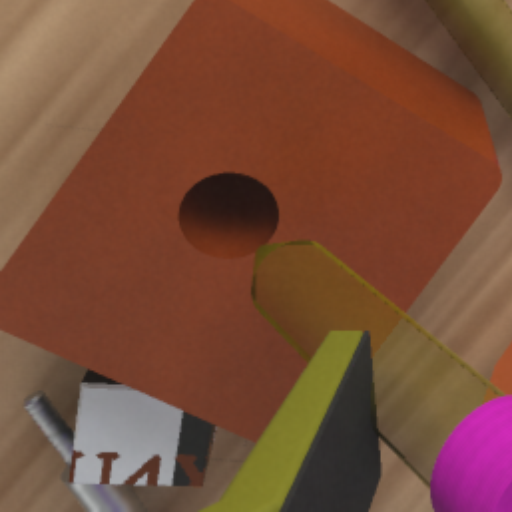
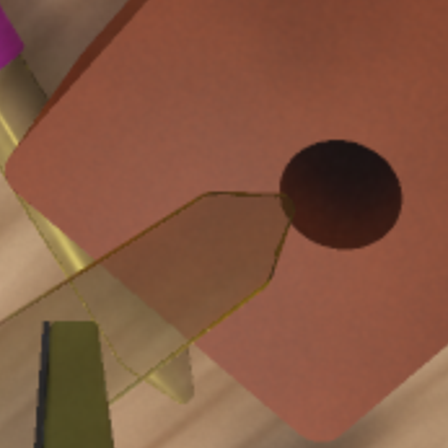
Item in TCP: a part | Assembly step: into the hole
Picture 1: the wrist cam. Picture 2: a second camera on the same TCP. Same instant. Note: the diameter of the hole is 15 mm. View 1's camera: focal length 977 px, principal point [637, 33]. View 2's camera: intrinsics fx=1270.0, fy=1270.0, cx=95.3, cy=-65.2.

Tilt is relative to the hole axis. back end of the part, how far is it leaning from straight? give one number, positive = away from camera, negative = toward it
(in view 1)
-11°
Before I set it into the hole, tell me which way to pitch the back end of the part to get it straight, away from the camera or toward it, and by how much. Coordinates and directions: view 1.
Away from the camera by 11°
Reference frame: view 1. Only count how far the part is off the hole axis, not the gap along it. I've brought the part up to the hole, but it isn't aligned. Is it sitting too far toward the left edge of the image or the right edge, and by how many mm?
The right edge, 6.6 mm
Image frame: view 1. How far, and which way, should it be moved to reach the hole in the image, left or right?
6.6 mm left
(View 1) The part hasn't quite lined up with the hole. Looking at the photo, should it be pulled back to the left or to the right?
It should be pulled back to the left.
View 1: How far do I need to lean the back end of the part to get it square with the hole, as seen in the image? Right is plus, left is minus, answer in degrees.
-25°
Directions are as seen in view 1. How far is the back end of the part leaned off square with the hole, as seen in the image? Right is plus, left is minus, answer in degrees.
25°
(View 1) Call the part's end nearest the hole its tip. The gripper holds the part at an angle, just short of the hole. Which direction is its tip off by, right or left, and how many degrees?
Left, 25 degrees
